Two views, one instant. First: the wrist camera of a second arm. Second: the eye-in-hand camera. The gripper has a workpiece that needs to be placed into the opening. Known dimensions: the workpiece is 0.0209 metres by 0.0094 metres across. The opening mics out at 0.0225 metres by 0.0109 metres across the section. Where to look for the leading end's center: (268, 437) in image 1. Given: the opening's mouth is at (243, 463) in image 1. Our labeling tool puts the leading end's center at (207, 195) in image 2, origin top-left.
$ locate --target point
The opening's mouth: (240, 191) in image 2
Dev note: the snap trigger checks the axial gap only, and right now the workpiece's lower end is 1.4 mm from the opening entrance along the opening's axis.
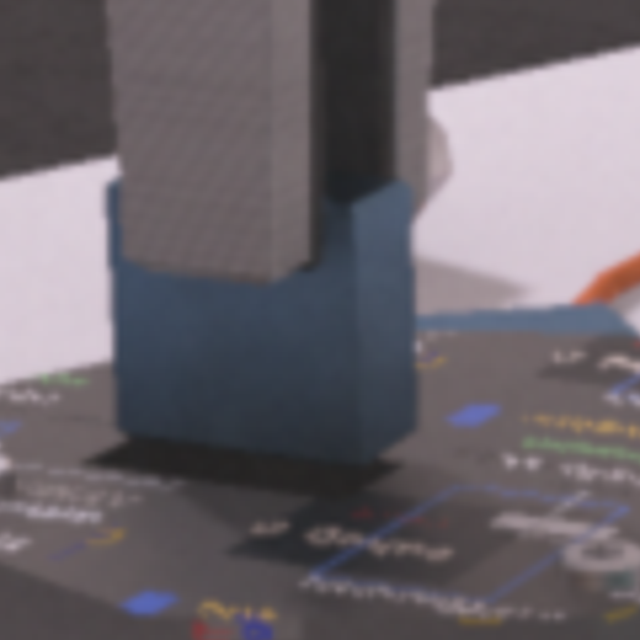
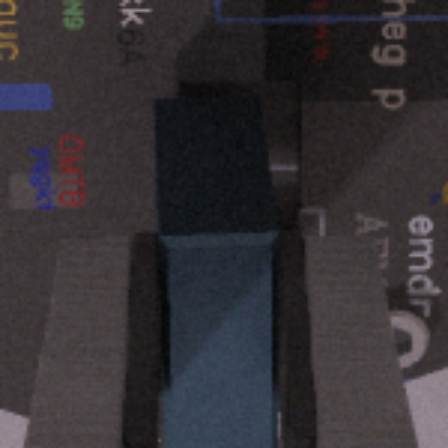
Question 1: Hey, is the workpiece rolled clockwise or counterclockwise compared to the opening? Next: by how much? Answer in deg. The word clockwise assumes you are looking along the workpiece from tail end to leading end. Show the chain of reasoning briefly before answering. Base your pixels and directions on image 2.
Across its leading end, its midline runs from (162, 197) to (252, 193)
Matched to the opening, that would run from (162, 197) to (252, 193)
So it's rolled about 0°
Answer: 0°
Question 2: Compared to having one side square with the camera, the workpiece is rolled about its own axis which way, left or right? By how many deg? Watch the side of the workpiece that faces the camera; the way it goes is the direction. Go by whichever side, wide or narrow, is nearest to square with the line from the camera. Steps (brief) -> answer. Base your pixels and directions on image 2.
Across its leading end, its midline runs from (162, 197) to (252, 193)
Square to the camera, that would run from (163, 199) to (252, 191)
So it's rolled about 4° right
Answer: right, 4°
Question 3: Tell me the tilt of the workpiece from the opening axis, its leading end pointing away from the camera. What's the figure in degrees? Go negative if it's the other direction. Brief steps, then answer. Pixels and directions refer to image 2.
If it were straight, the workpiece would be seen about 34° from end-on
It's seen about 34° from end-on
Its tail end leans 34 - 34 = 0°
Answer: 0
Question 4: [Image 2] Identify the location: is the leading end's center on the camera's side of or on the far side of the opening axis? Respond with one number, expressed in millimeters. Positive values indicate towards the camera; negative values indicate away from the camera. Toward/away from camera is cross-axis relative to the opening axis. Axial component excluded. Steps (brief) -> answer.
Image 2: leading end at (207, 195), opening at (240, 191)
Image 1: leading end at (268, 437), opening at (243, 463)
Let g be the gap along the axis, d the offset away from image 2's camera, and s the offset to the right in image 2
s ≈ -2.9 mm
In image 2 it looks 0.3 mm out along the axis: 0.56 g + 0.83 d + 0.01 s = 0.3
In image 1 it looks 2.1 mm out along the axis: 0.95 g + 0.14 d - 0.26 s = 2.1
Solving: g = 1.5 mm, d = -0.6 mm
Answer: 0.6
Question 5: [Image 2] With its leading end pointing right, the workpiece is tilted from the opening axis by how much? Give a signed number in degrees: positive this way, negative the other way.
-3
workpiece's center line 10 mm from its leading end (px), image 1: (264, 317)
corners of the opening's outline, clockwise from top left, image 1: (75, 464), (149, 427), (409, 462), (342, 501)
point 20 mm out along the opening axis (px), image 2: (244, 335)
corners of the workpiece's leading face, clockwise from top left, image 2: (160, 101), (252, 97), (253, 287), (164, 290)
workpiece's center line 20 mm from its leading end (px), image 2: (220, 340)
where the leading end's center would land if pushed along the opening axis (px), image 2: (207, 186)
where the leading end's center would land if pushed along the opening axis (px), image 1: (269, 454)
